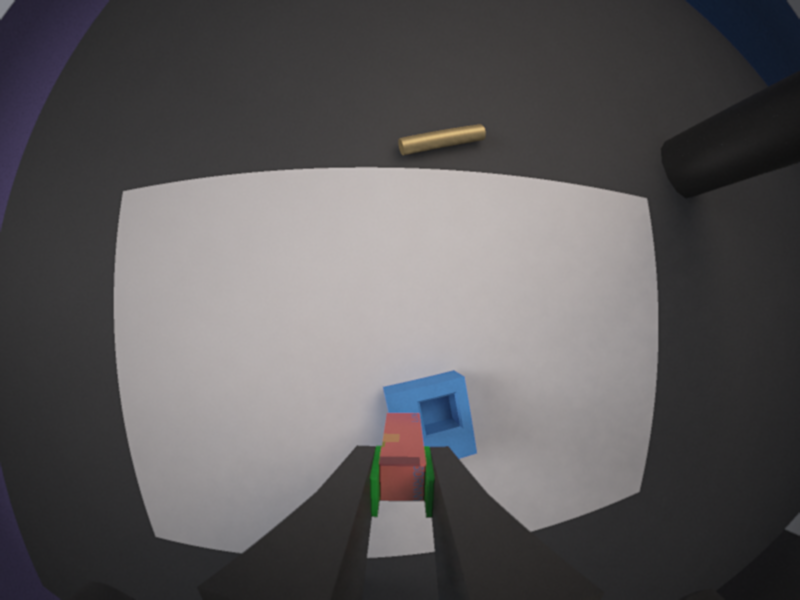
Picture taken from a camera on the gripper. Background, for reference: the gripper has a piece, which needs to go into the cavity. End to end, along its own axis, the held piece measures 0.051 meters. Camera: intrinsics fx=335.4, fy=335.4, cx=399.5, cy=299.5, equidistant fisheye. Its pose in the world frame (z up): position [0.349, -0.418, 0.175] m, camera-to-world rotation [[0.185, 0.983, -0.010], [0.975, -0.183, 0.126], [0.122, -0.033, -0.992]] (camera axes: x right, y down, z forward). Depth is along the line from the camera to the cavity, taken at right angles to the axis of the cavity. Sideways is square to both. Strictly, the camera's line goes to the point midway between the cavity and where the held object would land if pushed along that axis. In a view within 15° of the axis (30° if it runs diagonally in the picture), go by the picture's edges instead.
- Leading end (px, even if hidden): (402, 427)
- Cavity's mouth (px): (440, 415)
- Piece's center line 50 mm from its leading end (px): (402, 483)
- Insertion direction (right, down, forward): [-0.12, 0.03, 0.99]
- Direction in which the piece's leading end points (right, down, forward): [0.01, 0.00, 1.00]
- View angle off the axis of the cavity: 23°
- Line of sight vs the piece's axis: 22°
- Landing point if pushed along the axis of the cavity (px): (400, 421)
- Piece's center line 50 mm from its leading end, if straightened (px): (423, 477)
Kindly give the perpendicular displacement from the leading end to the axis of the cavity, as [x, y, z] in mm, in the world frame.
[1.7, 20.0, 0.0]
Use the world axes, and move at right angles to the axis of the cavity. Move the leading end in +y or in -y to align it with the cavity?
+y
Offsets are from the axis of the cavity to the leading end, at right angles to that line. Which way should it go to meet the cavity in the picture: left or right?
Right
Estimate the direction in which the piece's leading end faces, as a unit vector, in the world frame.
[-0.01, 0.14, -0.99]
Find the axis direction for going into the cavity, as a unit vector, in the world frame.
[0.00, 0.00, -1.00]
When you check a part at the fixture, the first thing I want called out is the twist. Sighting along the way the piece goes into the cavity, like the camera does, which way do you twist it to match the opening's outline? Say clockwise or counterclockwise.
counterclockwise
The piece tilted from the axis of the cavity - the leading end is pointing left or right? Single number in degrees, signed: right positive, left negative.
8
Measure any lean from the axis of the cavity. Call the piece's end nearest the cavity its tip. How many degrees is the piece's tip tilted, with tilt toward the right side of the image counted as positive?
8°
